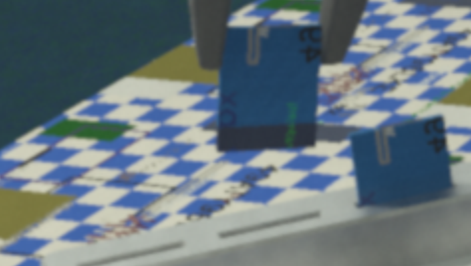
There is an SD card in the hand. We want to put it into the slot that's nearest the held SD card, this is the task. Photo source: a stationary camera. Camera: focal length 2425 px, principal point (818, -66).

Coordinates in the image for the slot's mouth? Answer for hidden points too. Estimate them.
(271, 224)
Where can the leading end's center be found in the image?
(266, 148)
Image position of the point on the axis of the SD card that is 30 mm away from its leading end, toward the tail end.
(271, 33)
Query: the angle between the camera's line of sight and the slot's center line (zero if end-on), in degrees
67°
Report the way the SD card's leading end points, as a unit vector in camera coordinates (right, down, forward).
[-0.11, 0.95, 0.28]
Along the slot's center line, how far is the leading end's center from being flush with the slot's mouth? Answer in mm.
20.6 mm
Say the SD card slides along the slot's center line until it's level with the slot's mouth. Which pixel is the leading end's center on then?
(277, 225)
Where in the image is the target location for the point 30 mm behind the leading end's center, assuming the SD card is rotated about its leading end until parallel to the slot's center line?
(248, 34)
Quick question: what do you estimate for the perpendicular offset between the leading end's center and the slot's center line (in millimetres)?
2.2 mm
